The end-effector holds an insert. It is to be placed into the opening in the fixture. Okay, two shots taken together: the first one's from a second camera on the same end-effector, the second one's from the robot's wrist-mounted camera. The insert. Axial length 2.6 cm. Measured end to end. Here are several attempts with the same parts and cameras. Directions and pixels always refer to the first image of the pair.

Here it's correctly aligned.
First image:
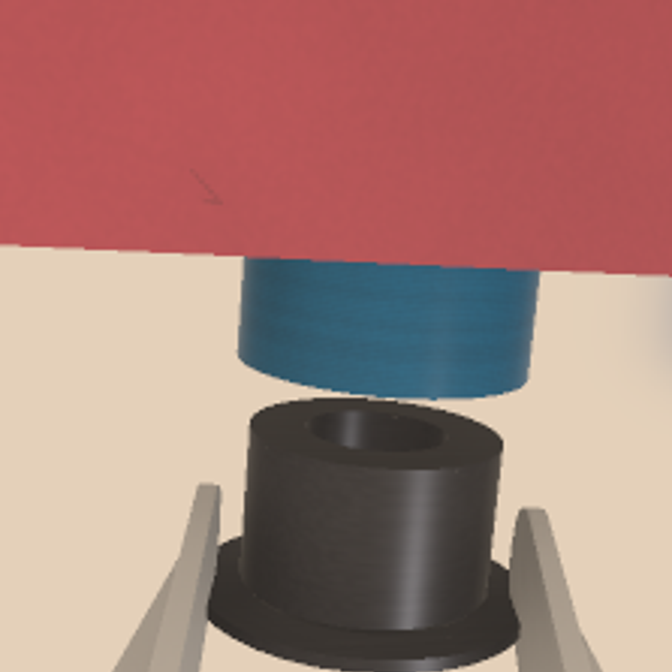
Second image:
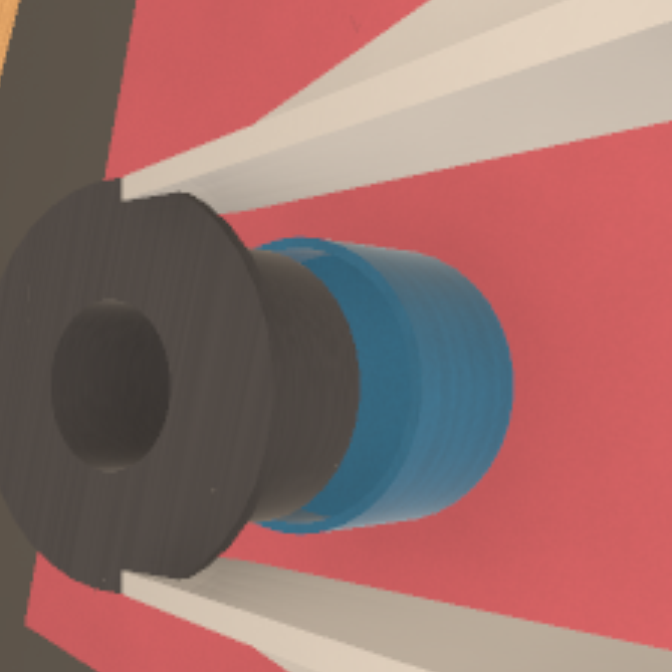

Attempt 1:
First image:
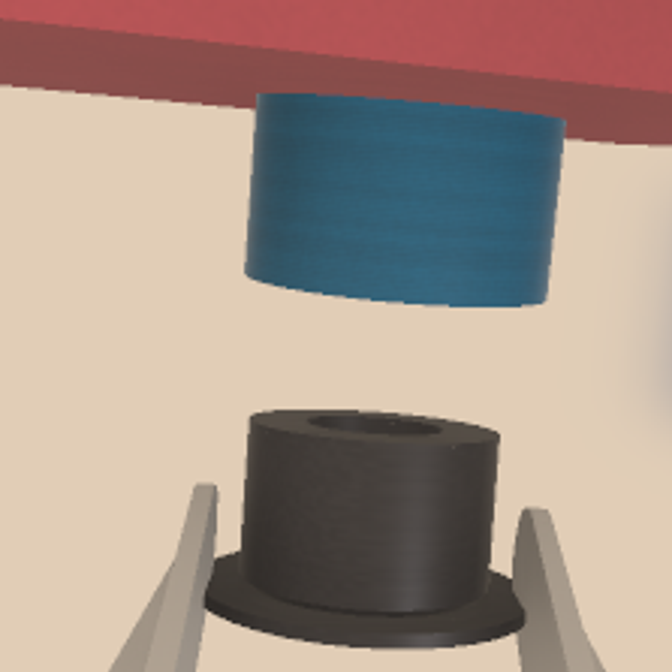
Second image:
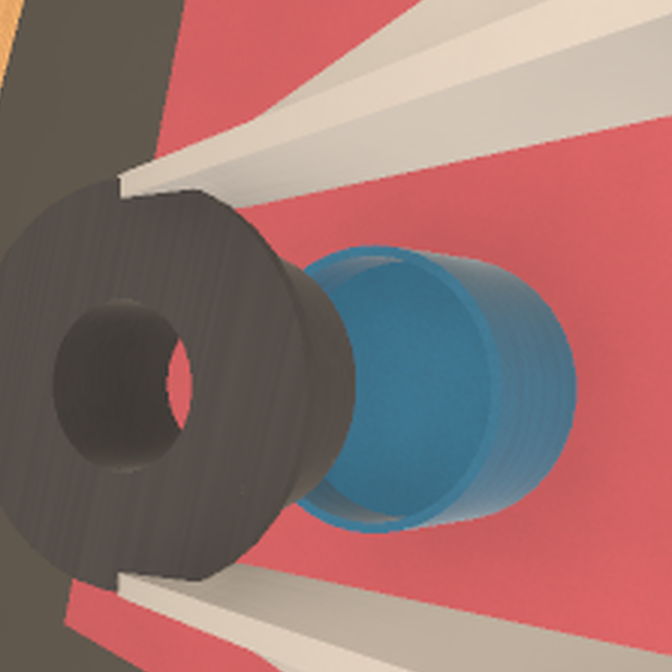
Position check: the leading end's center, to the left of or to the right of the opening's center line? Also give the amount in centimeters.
Left, 0.12 cm
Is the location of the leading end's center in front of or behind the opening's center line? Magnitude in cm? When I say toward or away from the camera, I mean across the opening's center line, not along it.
Behind, 0.73 cm
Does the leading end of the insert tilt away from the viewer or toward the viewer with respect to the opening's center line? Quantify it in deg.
Away, 6 deg
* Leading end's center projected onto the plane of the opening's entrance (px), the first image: (387,278)
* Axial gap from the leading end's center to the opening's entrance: 2.18 cm

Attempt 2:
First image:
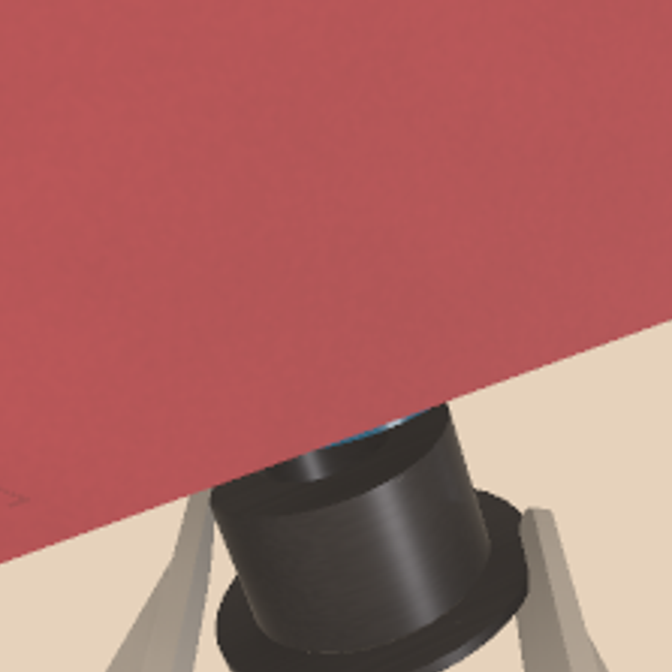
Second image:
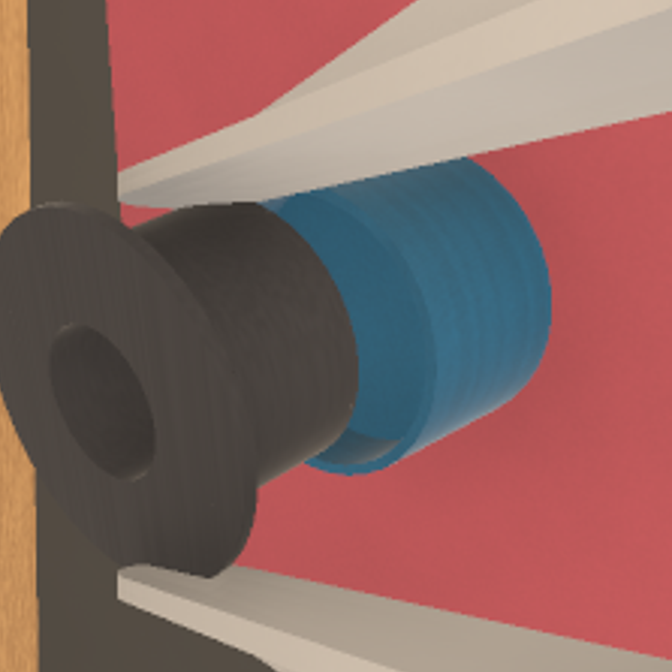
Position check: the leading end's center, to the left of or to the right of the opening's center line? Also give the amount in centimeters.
Left, 0.31 cm
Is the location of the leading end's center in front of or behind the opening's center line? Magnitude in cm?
Behind, 0.12 cm
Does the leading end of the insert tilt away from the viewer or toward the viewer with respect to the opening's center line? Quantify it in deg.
Toward, 1 deg
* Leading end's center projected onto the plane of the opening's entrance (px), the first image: (308,384)
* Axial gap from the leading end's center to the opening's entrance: 0.94 cm
